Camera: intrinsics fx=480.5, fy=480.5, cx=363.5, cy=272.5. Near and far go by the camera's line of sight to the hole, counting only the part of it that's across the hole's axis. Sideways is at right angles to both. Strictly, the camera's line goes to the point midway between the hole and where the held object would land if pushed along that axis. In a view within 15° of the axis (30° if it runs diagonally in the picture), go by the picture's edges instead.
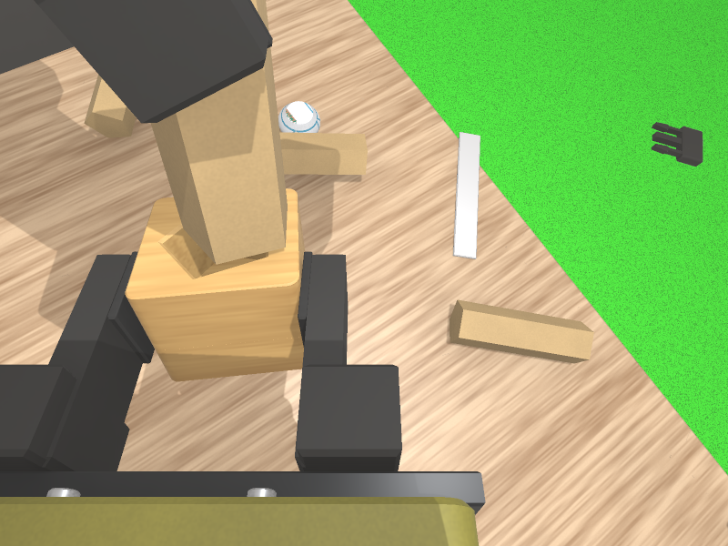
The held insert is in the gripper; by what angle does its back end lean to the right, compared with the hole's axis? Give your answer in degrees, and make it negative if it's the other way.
2
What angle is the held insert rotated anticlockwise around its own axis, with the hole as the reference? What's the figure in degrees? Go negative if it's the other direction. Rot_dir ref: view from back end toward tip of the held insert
-2
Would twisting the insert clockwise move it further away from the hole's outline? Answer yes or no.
Yes
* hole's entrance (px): (219, 236)
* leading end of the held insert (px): (240, 227)
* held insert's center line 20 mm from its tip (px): (226, 154)
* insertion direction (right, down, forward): [0.01, 0.70, 0.71]
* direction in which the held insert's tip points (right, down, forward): [-0.03, 0.71, 0.71]
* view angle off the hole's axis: 51 deg
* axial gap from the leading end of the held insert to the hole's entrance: 2.6 mm
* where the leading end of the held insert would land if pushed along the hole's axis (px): (242, 235)
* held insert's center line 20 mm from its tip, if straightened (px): (222, 155)
